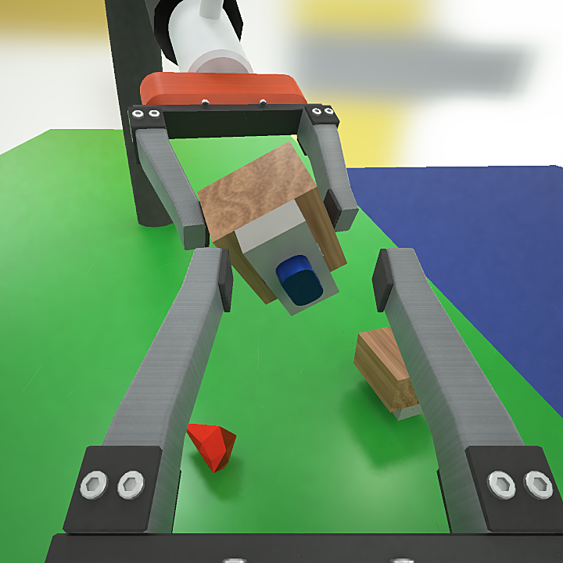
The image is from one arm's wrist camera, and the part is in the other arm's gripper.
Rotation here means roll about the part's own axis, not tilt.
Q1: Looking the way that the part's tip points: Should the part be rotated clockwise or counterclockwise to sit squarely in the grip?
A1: counterclockwise
